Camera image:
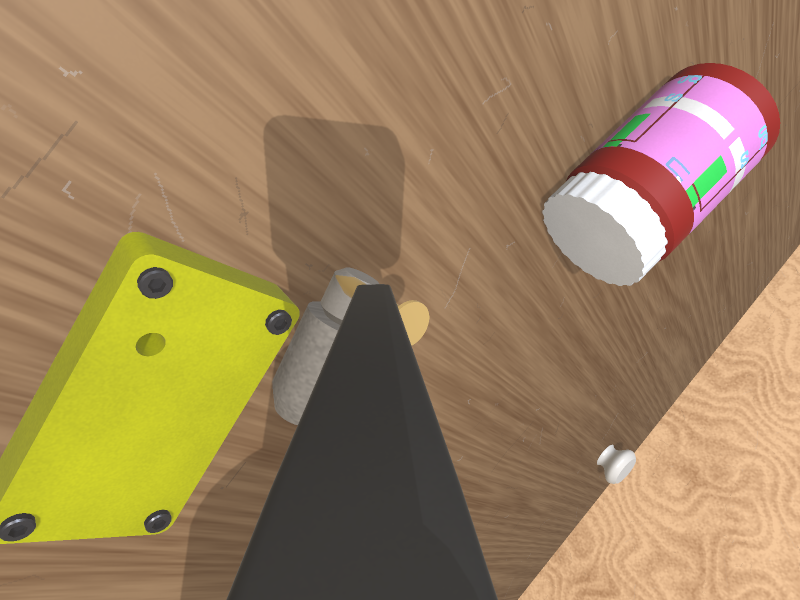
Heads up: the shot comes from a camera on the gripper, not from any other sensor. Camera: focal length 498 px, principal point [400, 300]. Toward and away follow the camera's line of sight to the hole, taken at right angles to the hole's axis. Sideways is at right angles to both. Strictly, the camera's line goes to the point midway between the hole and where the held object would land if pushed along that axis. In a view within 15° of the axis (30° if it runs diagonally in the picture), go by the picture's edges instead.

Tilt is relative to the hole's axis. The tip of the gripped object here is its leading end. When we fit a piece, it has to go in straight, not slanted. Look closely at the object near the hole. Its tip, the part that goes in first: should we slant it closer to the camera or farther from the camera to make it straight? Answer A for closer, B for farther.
A
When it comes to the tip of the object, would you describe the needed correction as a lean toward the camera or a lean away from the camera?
Toward
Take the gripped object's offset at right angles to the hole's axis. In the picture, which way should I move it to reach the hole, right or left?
left
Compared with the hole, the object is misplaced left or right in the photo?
Right
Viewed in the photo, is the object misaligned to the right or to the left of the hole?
Right
